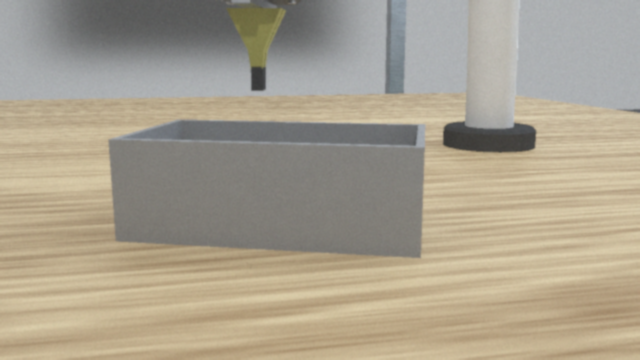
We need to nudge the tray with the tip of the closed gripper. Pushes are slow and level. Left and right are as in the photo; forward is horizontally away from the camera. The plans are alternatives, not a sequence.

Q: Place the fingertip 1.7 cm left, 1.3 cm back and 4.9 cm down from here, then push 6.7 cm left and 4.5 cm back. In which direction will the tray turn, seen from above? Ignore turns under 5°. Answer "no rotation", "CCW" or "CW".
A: CCW

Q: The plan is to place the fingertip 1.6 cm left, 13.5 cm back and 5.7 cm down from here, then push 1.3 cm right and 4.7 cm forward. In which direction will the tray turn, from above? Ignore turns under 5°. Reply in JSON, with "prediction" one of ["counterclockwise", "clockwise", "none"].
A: {"prediction": "clockwise"}

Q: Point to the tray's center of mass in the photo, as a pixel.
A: (281, 190)
